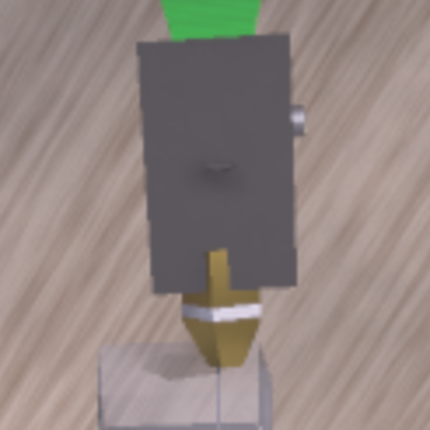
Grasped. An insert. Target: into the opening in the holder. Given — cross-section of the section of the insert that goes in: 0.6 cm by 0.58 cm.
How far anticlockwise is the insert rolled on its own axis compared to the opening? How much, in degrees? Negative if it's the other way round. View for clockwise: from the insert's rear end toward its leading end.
-2
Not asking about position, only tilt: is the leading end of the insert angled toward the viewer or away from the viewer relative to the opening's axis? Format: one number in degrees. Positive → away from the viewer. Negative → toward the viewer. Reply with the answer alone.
-6
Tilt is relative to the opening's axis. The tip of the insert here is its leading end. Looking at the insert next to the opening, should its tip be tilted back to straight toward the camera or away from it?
Its tip should be tilted back away from the camera.
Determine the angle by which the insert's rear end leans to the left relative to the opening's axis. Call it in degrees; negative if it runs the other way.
2
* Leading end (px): [226, 364]
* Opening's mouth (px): [182, 366]
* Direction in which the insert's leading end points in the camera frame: [0.06, 0.97, 0.25]
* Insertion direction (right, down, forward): [0.03, 0.94, 0.35]
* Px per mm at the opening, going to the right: 13.1
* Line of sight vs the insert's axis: 78 degrees
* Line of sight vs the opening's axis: 72 degrees
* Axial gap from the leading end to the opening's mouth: 0 mm
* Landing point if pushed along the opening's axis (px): [227, 368]
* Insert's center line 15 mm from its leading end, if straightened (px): [225, 165]
